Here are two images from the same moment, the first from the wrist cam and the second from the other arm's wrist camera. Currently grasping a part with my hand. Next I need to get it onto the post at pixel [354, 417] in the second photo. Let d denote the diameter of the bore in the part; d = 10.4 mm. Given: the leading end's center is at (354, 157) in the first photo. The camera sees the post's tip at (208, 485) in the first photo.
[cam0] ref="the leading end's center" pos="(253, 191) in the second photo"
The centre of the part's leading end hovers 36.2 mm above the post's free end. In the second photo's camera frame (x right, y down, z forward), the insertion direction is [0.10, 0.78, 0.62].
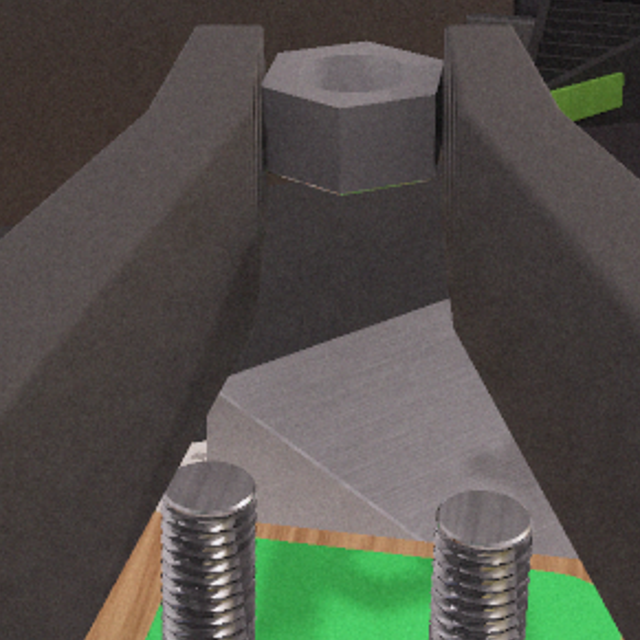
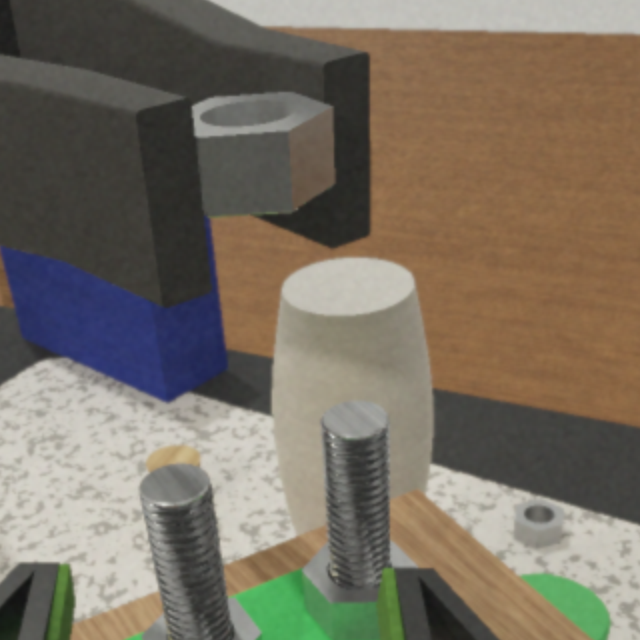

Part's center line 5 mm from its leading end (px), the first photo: (354, 108)
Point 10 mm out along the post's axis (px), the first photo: (208, 398)
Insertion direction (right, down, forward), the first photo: [-0.03, 0.95, 0.32]
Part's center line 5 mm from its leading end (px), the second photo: (249, 146)
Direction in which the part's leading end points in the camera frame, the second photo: [0.09, 0.80, 0.60]
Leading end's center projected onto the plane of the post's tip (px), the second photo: (277, 455)
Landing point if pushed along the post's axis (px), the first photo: (344, 487)
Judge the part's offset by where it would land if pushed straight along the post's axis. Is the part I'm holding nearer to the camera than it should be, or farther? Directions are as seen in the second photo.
It's nearer than it should be.
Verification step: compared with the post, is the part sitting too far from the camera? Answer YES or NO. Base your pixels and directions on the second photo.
NO
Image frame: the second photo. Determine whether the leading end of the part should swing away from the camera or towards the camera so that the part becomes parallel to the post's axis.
Away
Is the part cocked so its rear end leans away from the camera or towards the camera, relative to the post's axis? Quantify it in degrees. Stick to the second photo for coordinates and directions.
Away, 2°
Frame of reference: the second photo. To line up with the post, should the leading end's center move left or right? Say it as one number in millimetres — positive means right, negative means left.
11
